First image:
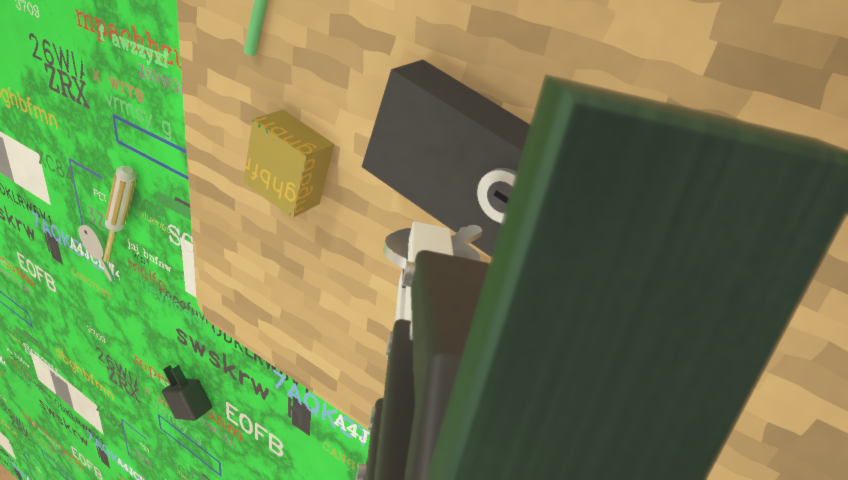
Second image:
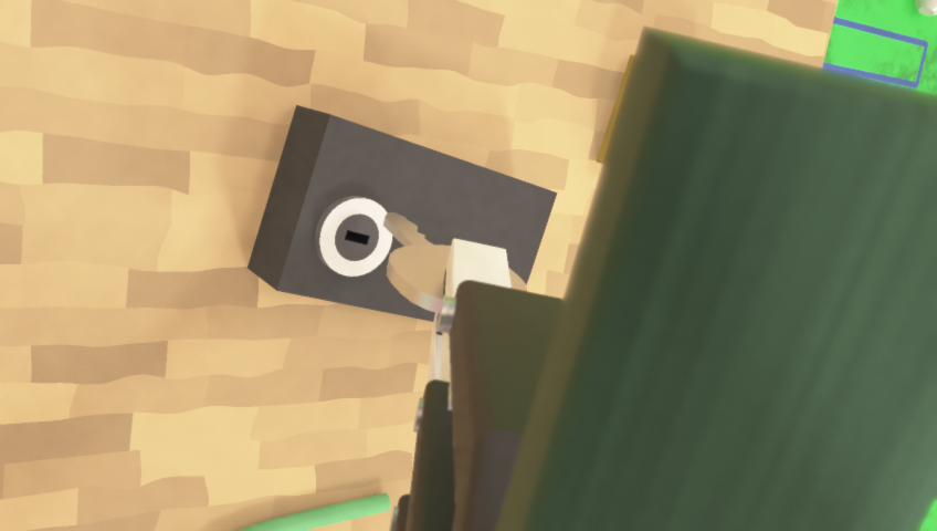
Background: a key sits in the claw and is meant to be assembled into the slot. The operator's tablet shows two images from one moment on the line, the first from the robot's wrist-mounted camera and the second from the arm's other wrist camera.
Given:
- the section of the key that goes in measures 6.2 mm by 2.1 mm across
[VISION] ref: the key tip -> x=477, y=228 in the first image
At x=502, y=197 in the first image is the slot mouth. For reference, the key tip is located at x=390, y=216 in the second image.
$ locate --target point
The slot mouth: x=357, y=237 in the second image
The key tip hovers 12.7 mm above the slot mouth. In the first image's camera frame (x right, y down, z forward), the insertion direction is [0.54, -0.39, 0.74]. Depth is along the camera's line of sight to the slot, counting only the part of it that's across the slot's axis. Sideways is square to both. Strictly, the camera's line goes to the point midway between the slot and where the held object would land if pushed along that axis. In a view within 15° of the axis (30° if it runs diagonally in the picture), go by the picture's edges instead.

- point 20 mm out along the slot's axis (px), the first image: x=475, y=217
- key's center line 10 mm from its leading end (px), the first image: x=465, y=235
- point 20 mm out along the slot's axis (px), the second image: x=395, y=257
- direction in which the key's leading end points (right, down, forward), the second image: [-0.48, -0.44, 0.76]
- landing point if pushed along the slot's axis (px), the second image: x=366, y=205
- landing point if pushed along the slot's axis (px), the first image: x=493, y=215
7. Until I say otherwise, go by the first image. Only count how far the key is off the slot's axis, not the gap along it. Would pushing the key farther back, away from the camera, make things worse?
Yes
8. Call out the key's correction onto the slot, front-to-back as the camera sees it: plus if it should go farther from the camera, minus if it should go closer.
-7.7 mm
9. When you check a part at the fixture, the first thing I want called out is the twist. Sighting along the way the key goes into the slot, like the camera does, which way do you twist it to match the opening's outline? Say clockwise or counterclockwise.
clockwise
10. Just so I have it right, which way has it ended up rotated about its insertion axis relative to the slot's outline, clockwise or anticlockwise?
Anticlockwise
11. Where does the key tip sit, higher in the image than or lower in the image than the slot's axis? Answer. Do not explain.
lower
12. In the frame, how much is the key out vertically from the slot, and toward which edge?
3.2 mm, toward the bottom edge
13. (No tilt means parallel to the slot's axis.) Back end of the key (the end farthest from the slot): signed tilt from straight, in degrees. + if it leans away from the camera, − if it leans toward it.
-10°
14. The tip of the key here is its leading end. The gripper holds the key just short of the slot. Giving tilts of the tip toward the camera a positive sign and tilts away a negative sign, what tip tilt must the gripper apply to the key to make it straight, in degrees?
+10°
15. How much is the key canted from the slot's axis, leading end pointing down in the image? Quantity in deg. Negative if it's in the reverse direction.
5
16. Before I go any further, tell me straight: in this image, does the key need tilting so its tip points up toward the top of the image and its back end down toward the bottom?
Yes
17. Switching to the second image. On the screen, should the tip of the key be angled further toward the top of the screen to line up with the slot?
No
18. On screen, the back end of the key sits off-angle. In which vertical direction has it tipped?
Down
